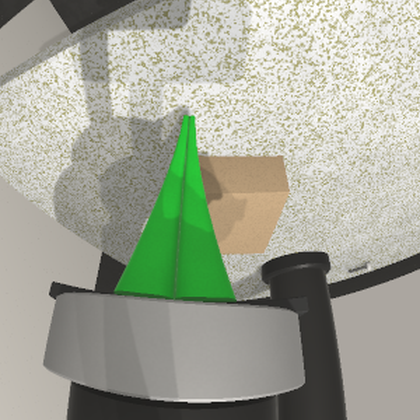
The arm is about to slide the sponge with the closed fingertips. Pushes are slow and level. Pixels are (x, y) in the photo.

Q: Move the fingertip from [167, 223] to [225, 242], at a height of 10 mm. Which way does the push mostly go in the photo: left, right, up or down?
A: right

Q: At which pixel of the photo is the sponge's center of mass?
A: [228, 213]

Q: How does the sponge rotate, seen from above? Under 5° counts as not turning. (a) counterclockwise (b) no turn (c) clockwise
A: a
